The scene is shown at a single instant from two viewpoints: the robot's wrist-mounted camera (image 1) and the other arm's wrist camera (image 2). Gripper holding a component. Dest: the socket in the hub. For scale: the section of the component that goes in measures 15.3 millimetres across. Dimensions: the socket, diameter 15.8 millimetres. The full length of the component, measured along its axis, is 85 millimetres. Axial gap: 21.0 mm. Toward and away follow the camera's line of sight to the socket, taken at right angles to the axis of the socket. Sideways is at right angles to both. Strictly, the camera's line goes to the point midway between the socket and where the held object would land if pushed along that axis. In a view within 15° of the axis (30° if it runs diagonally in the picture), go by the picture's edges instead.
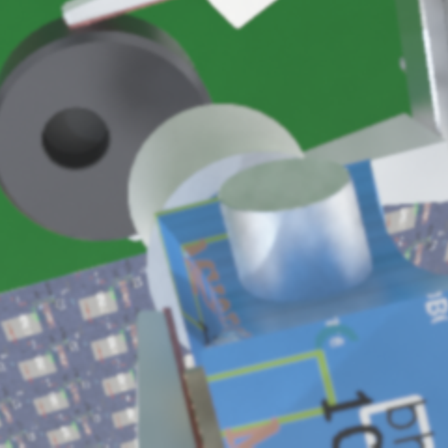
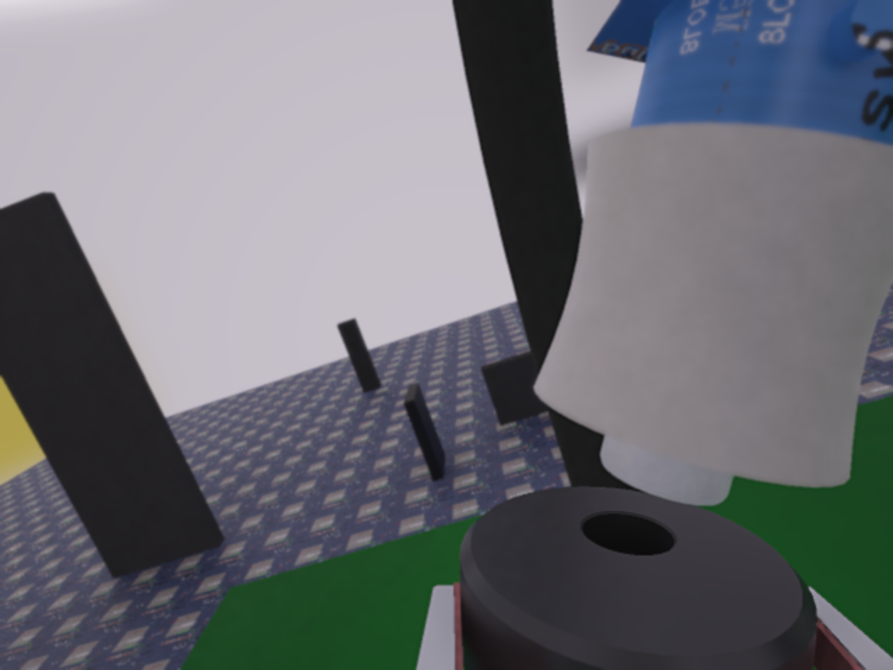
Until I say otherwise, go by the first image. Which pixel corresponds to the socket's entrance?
(75, 139)
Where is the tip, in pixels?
(211, 180)
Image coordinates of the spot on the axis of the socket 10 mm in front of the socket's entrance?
(77, 160)
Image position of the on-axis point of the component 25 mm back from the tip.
(241, 229)
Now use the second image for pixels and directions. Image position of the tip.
(660, 476)
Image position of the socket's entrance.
(627, 531)
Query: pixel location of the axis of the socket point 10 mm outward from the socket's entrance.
(629, 478)
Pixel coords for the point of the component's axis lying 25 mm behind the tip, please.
(712, 283)
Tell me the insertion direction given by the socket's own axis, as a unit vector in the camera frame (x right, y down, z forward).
[0.00, 0.99, 0.12]
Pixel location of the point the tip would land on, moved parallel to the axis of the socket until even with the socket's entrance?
(652, 629)
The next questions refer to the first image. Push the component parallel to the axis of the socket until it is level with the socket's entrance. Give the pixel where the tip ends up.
(191, 133)
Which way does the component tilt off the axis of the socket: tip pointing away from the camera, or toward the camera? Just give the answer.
away
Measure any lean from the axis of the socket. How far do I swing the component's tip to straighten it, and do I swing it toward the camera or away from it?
11°, toward the camera
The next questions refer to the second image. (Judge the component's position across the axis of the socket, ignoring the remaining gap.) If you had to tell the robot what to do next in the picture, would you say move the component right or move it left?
I'd say move it left.
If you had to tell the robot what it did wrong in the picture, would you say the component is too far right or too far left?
I'd say it's too far right.
